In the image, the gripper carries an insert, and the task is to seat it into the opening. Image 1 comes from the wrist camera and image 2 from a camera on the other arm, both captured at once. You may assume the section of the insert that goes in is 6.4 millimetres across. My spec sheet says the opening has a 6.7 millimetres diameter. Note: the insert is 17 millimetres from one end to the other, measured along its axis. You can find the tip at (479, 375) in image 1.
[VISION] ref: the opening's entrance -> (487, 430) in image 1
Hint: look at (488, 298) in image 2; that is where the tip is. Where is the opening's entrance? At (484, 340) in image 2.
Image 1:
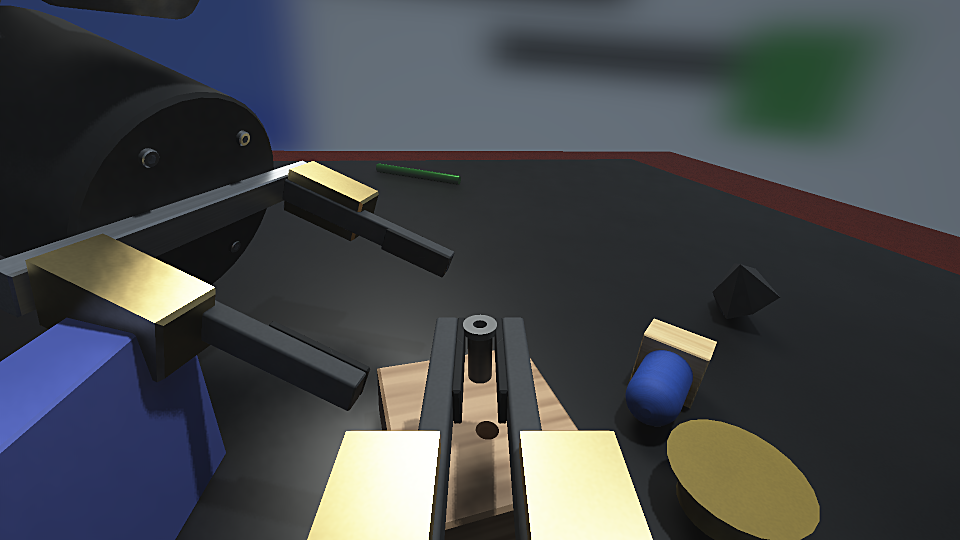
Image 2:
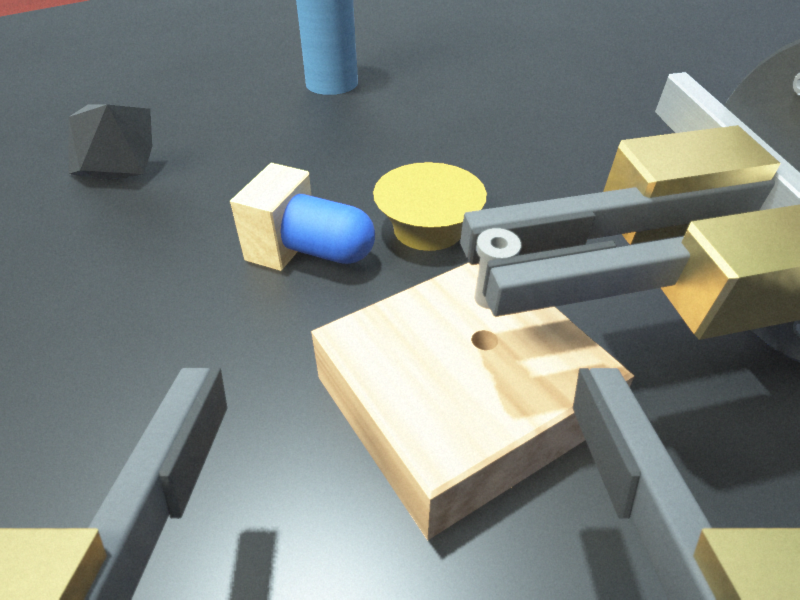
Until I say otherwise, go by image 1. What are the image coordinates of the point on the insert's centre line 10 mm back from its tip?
(479, 345)
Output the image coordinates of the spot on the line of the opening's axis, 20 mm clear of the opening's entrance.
(493, 375)
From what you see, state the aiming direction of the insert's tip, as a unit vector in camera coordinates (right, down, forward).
[0.00, 0.89, 0.46]
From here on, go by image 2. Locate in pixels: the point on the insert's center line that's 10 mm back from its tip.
(494, 266)
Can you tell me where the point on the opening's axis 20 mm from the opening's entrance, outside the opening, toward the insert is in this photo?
(493, 280)
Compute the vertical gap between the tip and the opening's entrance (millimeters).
18 mm
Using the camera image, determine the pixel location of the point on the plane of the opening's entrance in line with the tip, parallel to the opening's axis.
(481, 351)
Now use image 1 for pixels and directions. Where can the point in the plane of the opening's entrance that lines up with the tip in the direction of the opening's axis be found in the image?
(475, 423)
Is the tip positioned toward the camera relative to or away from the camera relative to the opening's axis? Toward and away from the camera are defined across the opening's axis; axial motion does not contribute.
Away
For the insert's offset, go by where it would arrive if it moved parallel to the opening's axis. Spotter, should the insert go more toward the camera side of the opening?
Yes
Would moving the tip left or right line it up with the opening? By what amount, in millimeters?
Right, 4 mm
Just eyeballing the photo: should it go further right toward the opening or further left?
It should go further right.
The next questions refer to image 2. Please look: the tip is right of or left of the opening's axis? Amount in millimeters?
0 mm
